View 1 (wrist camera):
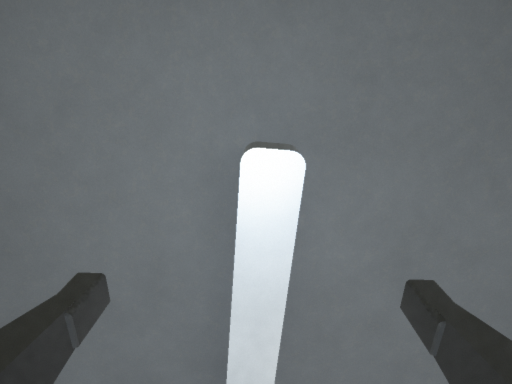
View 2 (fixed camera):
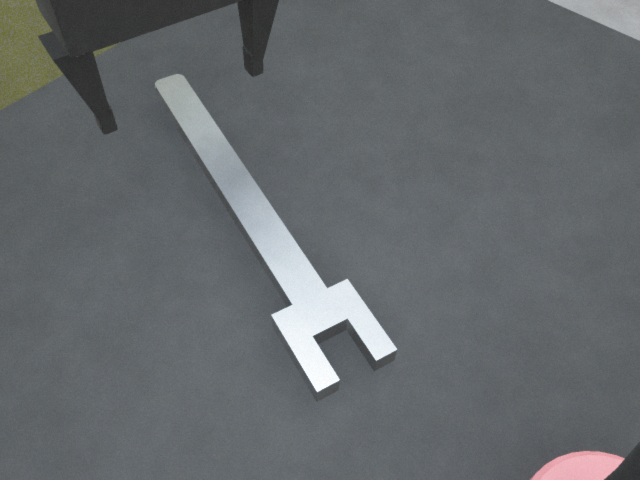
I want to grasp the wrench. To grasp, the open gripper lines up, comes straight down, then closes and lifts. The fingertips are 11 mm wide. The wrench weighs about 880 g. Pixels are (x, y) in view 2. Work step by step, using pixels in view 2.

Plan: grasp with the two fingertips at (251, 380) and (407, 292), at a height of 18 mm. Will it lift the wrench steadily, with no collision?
Way in: clear.
Between the pads: nothing. They close 4 mm short of it.
Answer: No
